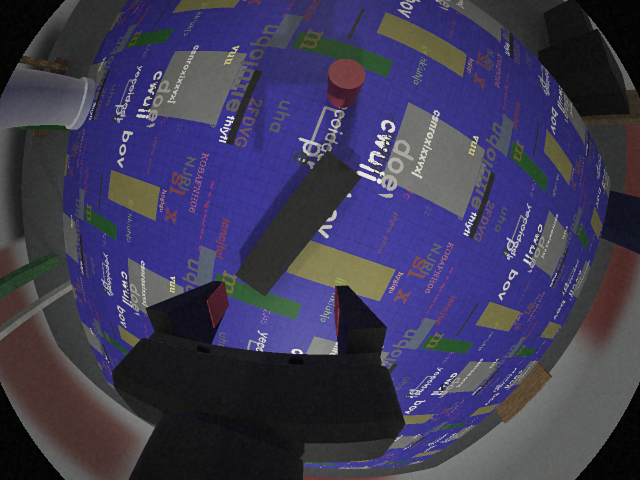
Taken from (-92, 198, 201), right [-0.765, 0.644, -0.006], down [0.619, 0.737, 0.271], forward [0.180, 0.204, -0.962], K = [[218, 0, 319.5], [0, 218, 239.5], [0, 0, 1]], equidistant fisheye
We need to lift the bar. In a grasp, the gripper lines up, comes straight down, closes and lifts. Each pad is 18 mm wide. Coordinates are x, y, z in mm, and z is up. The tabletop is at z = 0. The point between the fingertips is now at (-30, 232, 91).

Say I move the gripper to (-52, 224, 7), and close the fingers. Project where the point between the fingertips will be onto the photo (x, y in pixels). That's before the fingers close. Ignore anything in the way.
(306, 229)

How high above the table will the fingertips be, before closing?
7 mm

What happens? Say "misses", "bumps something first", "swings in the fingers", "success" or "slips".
bumps something first
